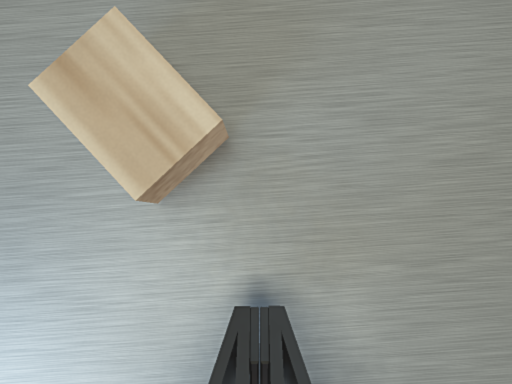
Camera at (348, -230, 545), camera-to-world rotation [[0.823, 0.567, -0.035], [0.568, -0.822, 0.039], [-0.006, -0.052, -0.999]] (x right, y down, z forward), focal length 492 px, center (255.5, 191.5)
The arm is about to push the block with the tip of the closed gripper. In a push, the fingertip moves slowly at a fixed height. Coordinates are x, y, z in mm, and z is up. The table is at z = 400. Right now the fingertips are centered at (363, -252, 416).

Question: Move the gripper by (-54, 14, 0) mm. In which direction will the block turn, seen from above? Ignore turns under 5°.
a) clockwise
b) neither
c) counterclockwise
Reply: a

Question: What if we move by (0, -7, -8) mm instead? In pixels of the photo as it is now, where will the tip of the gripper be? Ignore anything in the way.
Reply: (246, 335)

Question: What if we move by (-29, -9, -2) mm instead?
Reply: (150, 284)

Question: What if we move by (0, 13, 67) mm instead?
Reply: (320, 353)
